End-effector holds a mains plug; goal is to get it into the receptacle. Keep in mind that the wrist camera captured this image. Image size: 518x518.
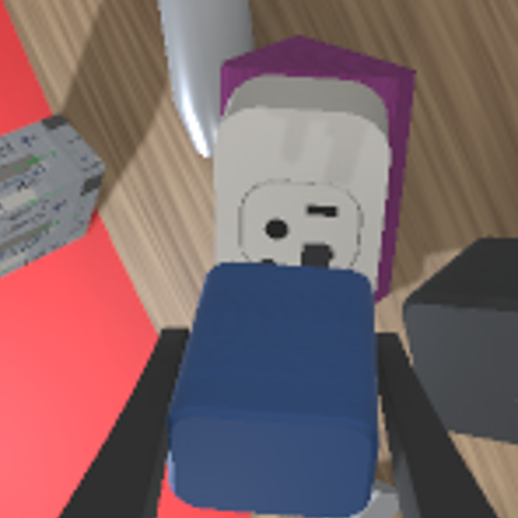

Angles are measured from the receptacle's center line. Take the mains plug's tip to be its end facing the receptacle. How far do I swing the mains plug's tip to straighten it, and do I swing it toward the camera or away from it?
3°, toward the camera
